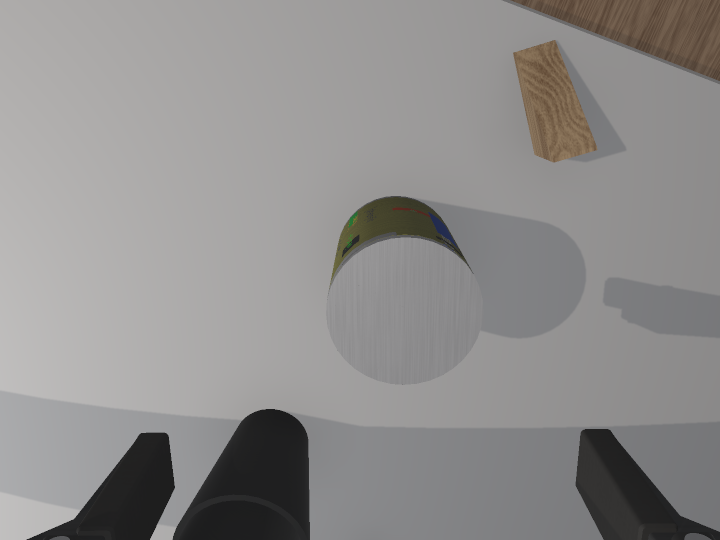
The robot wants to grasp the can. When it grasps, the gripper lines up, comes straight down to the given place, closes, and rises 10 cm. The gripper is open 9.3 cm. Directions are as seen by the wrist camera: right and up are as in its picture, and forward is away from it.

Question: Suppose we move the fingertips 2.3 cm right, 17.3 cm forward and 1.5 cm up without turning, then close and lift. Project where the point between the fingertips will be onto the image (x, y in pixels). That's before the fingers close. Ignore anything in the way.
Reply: (410, 326)

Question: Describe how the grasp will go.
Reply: It's held firmly, and lifts cleanly.
